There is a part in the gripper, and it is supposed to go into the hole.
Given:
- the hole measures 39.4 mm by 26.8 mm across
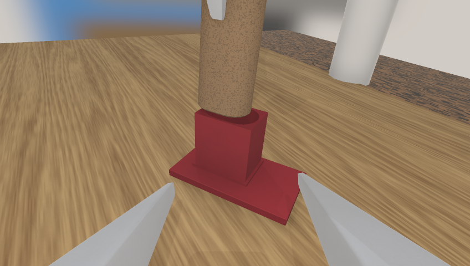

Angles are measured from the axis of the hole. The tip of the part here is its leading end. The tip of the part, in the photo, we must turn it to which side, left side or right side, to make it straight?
right
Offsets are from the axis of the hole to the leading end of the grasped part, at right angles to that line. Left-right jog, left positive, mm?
-5.9 mm
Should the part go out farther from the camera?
No
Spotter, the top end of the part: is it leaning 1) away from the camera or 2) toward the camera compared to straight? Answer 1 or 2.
1
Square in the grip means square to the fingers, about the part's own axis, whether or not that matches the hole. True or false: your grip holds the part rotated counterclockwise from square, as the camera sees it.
True
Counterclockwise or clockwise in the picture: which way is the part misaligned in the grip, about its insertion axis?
counterclockwise
